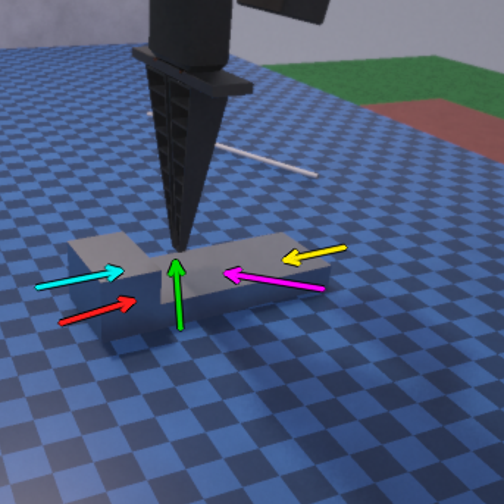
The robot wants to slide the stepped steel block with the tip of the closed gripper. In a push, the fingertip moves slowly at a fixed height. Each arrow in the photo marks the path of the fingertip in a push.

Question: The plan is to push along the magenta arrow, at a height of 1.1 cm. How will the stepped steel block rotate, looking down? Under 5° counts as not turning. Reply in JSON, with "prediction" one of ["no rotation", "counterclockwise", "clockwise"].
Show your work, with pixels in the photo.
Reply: The push goes from (322, 289) to (226, 273).
In the photo, it goes mostly left.
The center of mass is at (183, 279).
The push's line passes above the center of mass.
Pushing left, above the center of mass, turns it counterclockwise.
Answer: {"prediction": "counterclockwise"}
